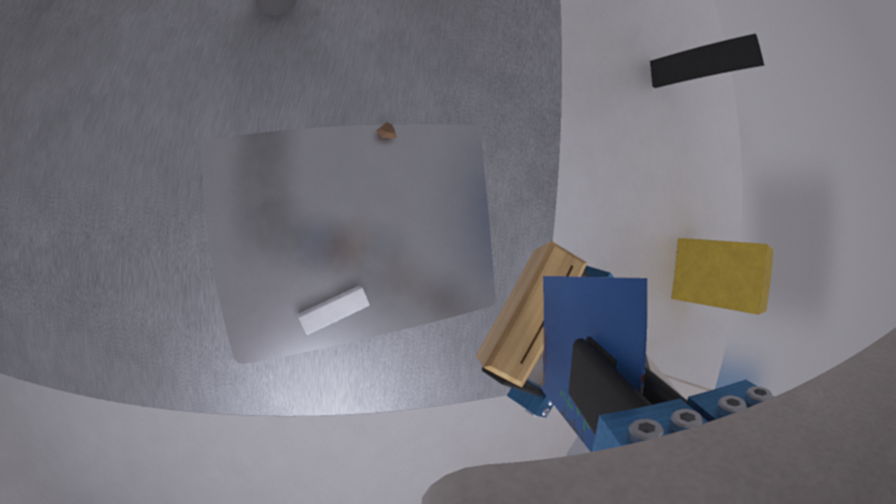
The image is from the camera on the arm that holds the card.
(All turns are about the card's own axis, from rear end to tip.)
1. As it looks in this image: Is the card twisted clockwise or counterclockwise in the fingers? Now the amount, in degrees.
0 deg
